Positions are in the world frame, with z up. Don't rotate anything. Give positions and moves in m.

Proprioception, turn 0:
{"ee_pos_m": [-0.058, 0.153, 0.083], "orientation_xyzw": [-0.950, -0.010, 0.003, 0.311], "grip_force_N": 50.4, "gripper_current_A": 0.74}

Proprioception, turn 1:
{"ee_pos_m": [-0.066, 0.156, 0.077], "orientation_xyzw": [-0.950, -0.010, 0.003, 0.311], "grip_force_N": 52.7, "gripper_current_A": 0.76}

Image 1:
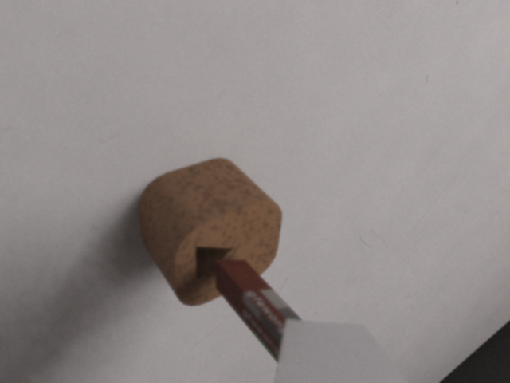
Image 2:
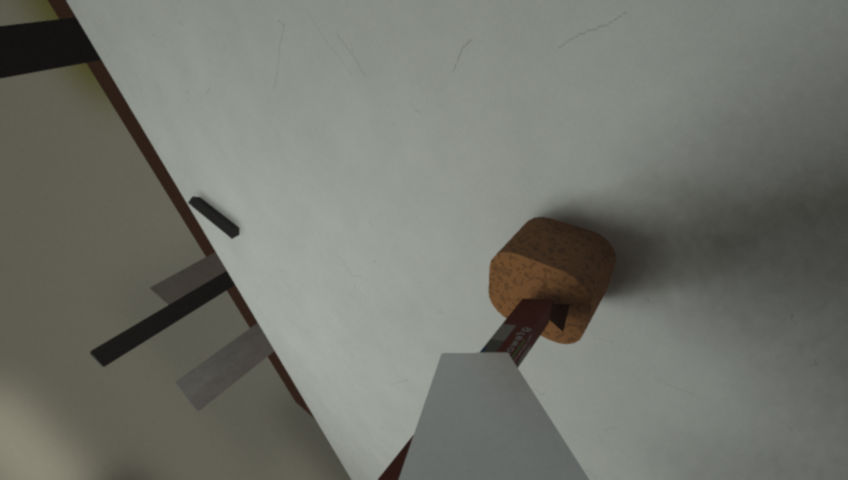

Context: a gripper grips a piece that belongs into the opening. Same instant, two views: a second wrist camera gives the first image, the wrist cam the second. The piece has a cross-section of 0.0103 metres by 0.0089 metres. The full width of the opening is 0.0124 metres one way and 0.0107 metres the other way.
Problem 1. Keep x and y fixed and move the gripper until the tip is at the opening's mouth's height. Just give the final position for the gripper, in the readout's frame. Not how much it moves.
[-0.066, 0.156, 0.074]

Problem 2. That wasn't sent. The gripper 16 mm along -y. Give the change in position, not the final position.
[0.000, -0.016, 0.000]
